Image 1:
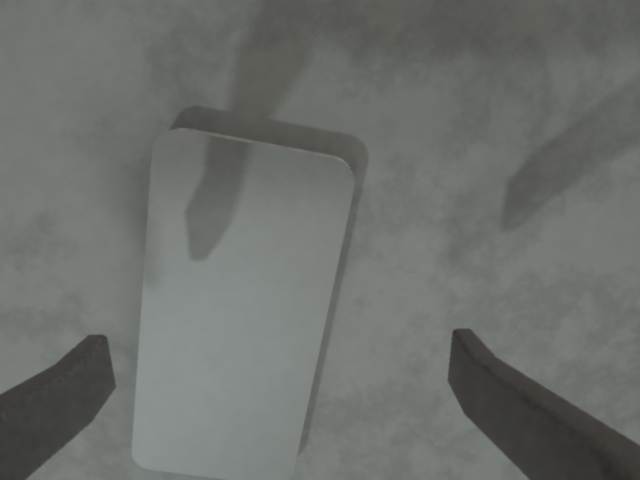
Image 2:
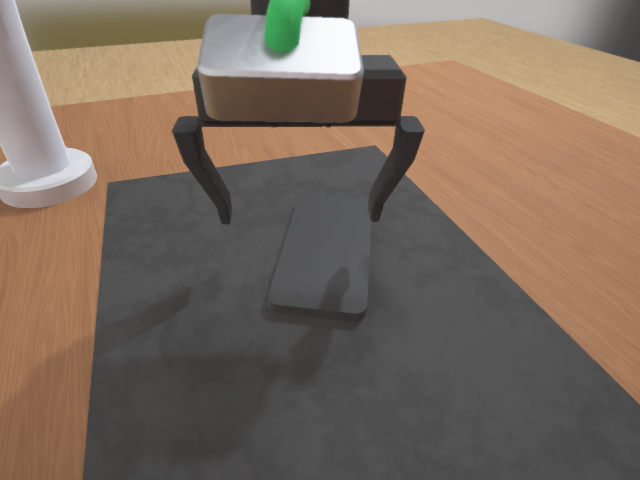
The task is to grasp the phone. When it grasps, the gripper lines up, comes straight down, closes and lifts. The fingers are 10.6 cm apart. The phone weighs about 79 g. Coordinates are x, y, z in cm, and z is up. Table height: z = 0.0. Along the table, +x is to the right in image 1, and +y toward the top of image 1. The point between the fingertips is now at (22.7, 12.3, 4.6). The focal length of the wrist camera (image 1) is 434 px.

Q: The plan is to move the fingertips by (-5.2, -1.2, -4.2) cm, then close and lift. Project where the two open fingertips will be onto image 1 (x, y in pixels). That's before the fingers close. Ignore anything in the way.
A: (33, 331) and (291, 326)

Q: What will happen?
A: A finger hits the phone on the way in.
